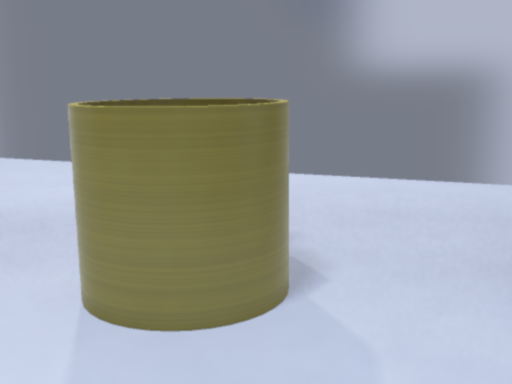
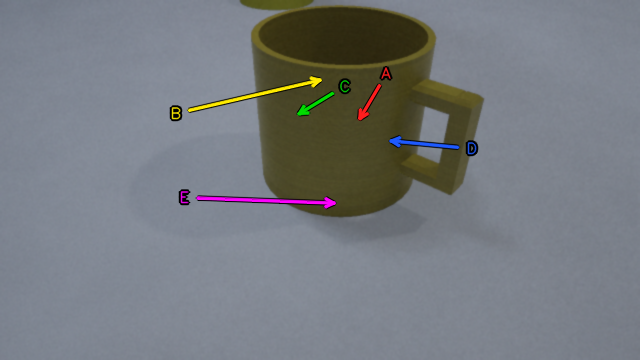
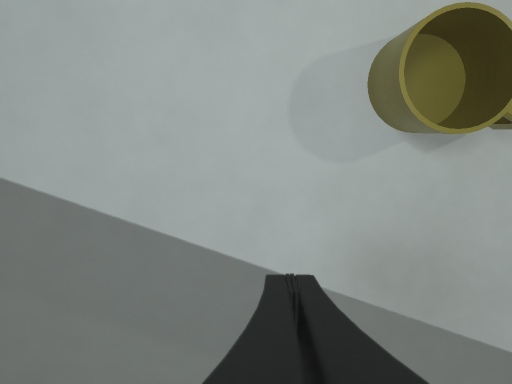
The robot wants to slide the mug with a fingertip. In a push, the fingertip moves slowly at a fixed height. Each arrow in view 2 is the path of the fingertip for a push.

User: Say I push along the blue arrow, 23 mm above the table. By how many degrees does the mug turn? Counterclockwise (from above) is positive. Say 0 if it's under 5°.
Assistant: 0
